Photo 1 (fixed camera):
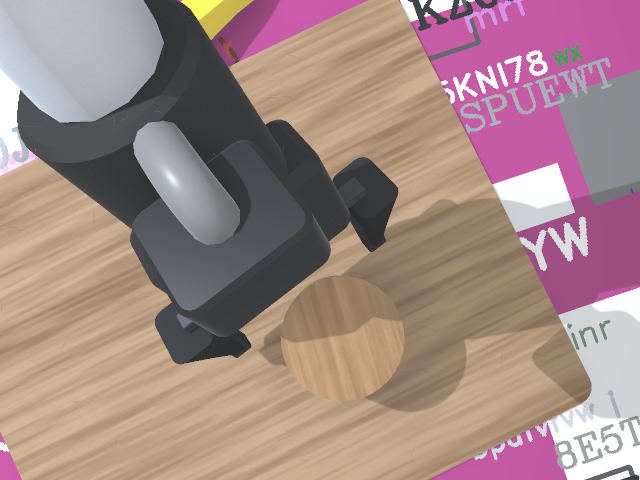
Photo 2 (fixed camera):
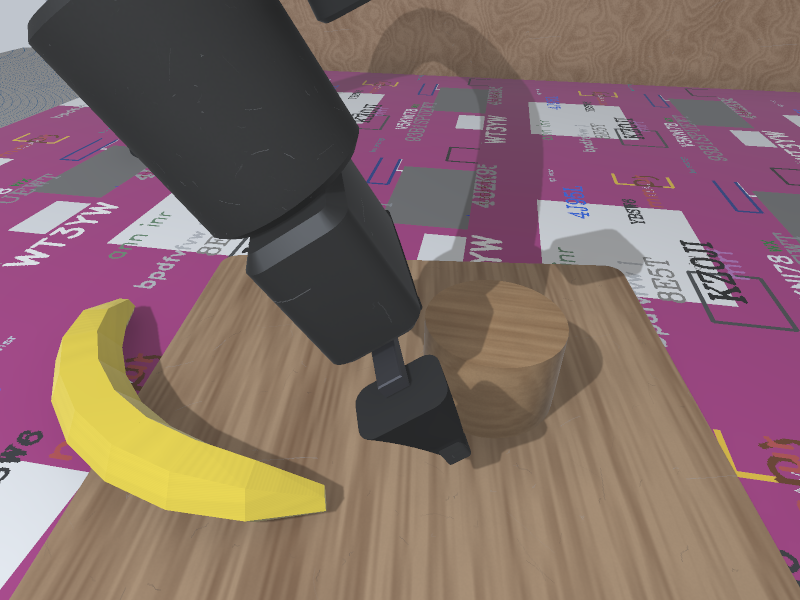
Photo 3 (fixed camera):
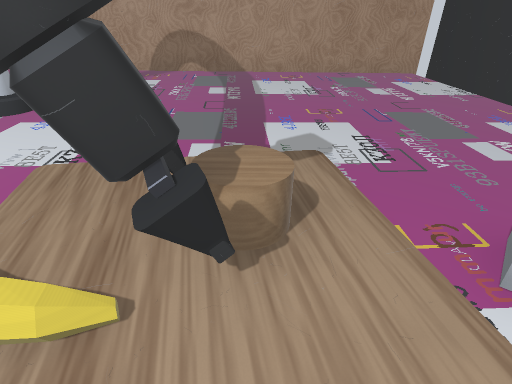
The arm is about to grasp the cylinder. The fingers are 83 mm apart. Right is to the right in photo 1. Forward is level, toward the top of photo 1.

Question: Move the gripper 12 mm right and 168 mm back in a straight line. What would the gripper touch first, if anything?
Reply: The cylinder
